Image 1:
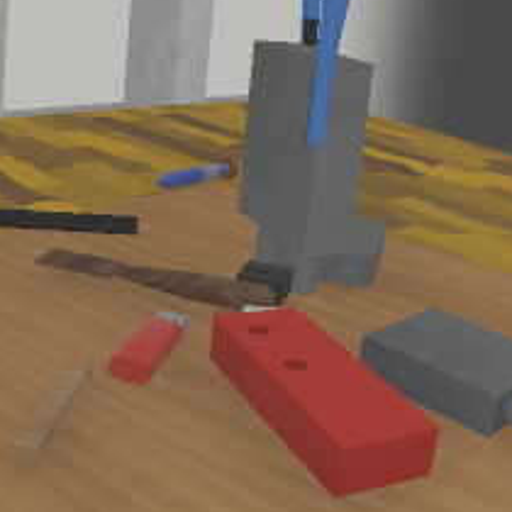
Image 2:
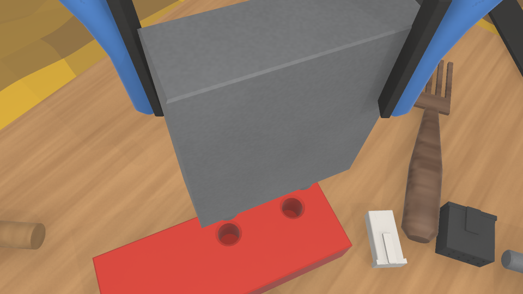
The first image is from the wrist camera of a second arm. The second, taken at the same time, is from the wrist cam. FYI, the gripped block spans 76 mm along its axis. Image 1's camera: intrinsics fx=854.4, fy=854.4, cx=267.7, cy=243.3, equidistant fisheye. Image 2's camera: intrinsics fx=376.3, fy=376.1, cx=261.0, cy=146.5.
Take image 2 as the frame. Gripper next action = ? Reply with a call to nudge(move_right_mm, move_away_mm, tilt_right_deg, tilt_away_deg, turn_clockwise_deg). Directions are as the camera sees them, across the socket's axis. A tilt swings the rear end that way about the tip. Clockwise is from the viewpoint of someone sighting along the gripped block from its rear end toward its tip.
nudge(-0.1, -0.2, 0, 0, 0)
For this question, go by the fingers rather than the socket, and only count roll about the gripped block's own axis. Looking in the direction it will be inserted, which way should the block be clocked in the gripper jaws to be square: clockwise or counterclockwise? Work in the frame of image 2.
Clockwise
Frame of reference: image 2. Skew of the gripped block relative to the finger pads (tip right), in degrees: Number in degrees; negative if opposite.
-3
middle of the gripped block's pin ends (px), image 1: (284, 275)
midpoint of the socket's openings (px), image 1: (276, 345)
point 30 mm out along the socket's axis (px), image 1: (285, 265)
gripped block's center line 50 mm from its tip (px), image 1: (301, 130)
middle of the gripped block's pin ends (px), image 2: (265, 194)
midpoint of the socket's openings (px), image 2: (261, 219)
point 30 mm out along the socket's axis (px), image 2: (265, 190)
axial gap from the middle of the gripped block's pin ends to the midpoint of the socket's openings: 26.2 mm
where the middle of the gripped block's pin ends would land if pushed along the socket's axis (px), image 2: (261, 219)
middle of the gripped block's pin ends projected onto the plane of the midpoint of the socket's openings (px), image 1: (275, 344)
